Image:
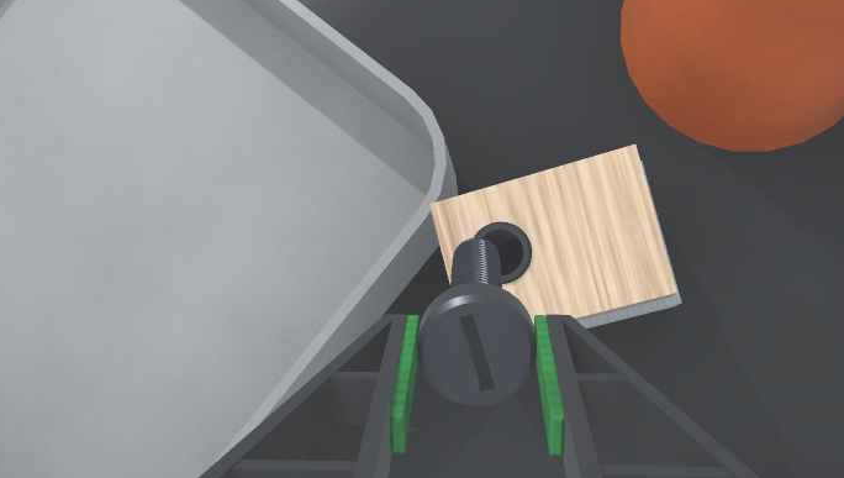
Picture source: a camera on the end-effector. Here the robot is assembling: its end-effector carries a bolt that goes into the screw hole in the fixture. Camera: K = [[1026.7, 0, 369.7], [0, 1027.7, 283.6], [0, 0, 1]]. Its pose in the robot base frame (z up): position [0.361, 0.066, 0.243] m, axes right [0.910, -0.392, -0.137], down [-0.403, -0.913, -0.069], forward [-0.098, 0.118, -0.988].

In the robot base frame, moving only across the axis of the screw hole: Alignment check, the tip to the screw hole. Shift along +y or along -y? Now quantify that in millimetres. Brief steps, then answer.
Move right ≈ 0.1 mm, along [0.91, -0.40, 0.12]
Move toward the bottom of the picture ≈ -3.2 mm, along [-0.40, -0.92, -0.03]
y: 0.1 × -0.4 + -3.2 × -0.92 = 2.9 mm
Answer: +y, 2.9 mm

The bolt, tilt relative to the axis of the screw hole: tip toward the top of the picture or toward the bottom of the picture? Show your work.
Tip at (476, 259)
30 mm back along its center line: (476, 322)
If it were straight, that would be at (442, 246)
The difference has a component of 75.5 px toward the bottom of the picture
At about 7.32 px/mm, that's 75.5 / 7.32 = 10.3 mm
Its rear end leans asin(10.3 / 30) = 20° that way, so its tip points toward the top of the picture
Answer: up

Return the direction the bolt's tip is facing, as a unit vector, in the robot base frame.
[0.12, 0.35, -0.93]

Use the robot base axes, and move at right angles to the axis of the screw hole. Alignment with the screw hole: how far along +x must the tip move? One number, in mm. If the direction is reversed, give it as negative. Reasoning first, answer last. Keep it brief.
Move right ≈ 0.1 mm, along [0.91, -0.40, 0.12]
Move toward the bottom of the picture ≈ -3.2 mm, along [-0.40, -0.92, -0.03]
x: 0.1 × 0.91 + -3.2 × -0.4 = 1.4 mm
Answer: 1.4

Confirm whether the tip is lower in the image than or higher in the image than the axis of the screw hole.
lower

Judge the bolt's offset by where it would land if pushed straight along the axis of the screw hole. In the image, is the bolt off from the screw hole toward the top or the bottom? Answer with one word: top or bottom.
bottom

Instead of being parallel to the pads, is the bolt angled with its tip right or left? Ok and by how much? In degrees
0°

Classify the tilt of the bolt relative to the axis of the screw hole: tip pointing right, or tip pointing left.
left

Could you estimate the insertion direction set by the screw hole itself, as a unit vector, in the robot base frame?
[0.12, -0.02, -0.99]

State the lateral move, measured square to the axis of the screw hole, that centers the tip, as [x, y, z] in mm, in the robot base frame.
[1.3, 2.9, 0.1]

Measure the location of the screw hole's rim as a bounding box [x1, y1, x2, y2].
[476, 229, 523, 275]

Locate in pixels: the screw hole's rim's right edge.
(523, 252)

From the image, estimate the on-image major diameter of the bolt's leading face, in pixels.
47 px

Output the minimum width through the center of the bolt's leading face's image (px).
44 px

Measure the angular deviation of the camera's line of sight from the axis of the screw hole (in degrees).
8°

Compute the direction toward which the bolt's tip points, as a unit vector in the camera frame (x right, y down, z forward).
[0.10, -0.31, 0.95]

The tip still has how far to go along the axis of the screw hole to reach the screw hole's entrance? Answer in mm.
Can't tell exactly when looking along the axis: about 19 to 40 mm. A look from the side would help.
